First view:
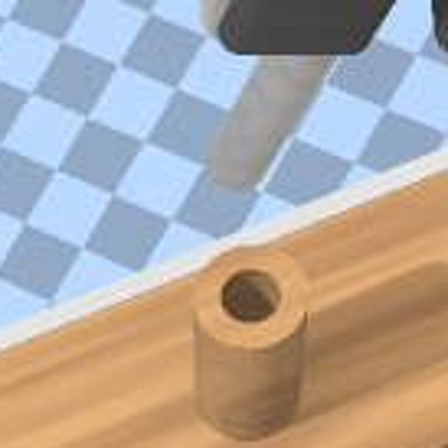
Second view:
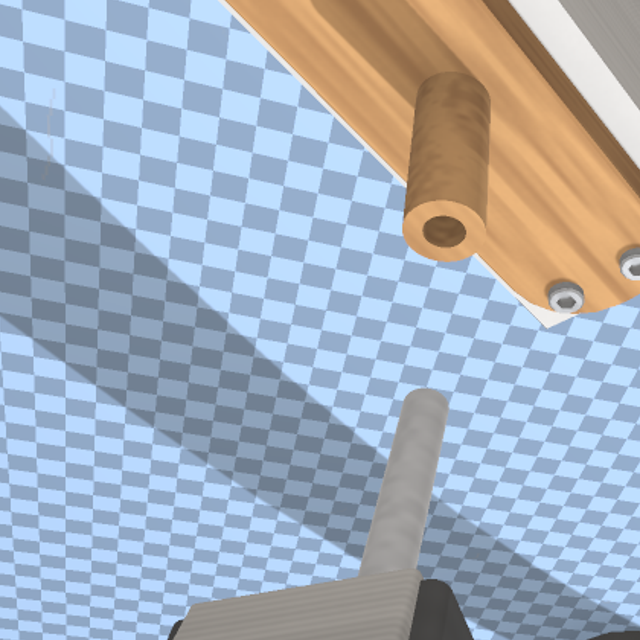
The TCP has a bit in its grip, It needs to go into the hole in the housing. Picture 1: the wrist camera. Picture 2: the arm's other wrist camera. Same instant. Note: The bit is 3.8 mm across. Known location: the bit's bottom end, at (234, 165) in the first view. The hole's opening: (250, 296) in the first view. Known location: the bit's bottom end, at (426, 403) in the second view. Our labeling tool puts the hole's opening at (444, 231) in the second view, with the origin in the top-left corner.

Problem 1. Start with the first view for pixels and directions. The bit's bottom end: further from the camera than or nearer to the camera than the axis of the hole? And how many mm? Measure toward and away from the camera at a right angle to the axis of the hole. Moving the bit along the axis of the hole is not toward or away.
Further, 0.8 mm
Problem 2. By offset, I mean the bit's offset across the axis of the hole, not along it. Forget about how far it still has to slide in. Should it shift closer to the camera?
Yes
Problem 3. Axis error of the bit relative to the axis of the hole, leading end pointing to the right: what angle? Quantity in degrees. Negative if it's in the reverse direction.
-14
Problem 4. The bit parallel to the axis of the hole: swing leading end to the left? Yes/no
No
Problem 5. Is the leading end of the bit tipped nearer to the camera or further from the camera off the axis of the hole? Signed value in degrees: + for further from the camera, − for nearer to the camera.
-1
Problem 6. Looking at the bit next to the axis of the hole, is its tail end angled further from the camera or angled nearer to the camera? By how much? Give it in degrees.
Further, 1°
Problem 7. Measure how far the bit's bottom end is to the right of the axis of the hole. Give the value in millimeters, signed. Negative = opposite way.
-1.2
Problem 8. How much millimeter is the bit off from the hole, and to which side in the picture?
1.2 mm to the left
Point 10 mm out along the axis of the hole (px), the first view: (252, 237)
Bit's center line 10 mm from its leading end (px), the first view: (279, 89)
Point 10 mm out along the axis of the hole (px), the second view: (438, 310)
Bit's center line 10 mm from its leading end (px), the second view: (407, 484)
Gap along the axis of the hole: 19.3 mm
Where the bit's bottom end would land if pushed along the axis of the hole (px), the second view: (439, 242)
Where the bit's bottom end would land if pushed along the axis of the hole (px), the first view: (232, 285)
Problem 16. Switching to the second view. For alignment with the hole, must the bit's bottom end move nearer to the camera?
Yes
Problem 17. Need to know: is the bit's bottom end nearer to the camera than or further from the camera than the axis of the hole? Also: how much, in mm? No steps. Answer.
Further, 1.4 mm
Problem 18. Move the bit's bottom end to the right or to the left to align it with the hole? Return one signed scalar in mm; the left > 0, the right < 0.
-0.4
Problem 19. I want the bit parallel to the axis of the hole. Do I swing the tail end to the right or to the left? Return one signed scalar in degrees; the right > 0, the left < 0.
+5
